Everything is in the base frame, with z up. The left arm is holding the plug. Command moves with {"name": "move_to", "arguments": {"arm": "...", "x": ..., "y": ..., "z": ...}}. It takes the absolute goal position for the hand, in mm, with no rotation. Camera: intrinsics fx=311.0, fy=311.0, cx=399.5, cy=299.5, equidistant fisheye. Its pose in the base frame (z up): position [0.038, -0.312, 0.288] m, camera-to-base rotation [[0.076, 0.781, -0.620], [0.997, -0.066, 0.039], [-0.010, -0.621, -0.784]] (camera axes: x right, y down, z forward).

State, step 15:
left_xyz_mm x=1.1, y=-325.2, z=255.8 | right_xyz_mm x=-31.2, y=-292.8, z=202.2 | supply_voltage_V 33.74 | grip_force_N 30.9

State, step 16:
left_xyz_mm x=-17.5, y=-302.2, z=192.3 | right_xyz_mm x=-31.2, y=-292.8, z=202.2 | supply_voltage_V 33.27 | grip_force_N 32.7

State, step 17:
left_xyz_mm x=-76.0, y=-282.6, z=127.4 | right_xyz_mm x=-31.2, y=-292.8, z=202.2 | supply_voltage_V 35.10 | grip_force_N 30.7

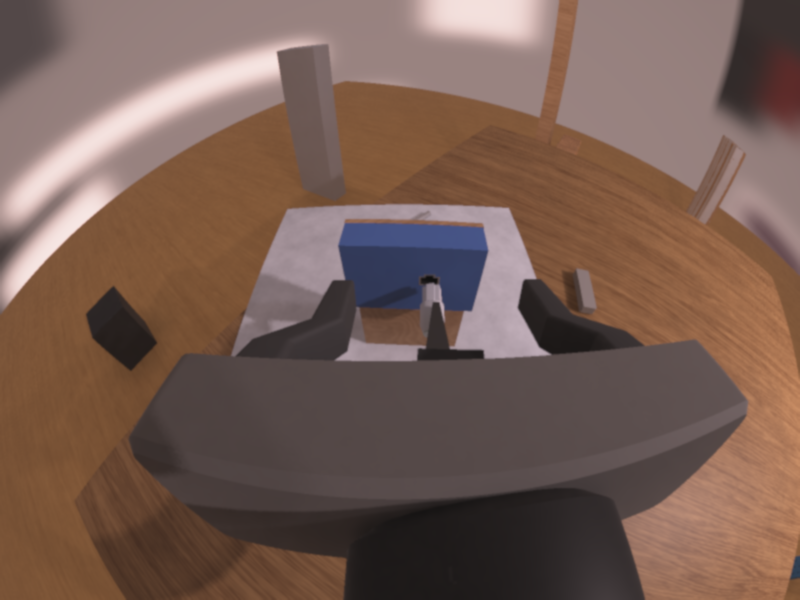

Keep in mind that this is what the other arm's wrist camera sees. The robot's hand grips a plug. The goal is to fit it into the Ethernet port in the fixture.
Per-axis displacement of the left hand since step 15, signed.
x=-77.1, y=42.6, z=-128.4
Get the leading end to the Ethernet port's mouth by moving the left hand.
{"name": "move_to", "arguments": {"arm": "left", "x": -81.4, "y": -283.7, "z": 129.1}}
